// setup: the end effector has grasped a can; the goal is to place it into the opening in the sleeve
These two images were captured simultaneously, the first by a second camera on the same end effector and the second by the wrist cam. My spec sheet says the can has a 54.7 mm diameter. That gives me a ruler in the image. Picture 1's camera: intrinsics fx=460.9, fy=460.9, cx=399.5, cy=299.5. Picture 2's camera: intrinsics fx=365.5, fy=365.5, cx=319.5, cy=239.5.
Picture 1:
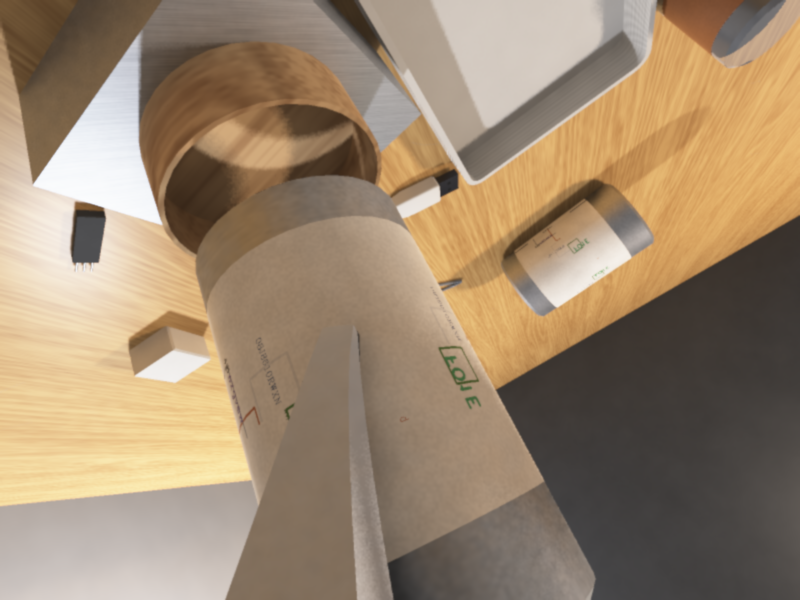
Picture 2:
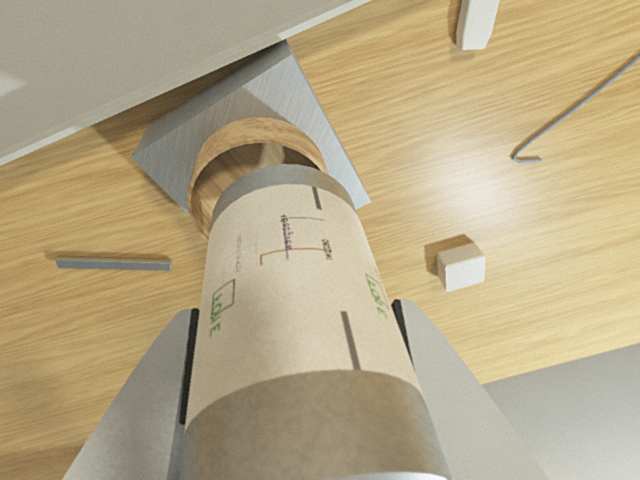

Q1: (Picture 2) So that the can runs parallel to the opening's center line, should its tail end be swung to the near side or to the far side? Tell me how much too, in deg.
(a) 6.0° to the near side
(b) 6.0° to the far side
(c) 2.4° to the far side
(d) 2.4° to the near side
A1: d

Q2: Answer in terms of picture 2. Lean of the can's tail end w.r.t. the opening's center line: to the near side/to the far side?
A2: Far side
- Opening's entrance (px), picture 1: [280, 198]
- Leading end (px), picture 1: [302, 247]
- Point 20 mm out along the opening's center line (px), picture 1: [307, 256]
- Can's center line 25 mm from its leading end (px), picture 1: [333, 324]
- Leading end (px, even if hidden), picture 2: [285, 224]
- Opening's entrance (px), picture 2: [263, 208]
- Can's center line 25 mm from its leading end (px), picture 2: [290, 271]
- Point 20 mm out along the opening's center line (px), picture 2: [265, 238]
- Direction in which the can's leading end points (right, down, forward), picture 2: [-0.14, -0.66, 0.74]
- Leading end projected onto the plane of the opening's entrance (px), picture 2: [283, 208]
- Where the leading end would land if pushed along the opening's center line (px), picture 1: [288, 216]

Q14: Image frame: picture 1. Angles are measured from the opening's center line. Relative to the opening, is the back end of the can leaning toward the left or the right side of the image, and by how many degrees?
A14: Toward the left side, 2.4 degrees

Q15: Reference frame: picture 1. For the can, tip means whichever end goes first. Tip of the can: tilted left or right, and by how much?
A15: Right by 2.4°
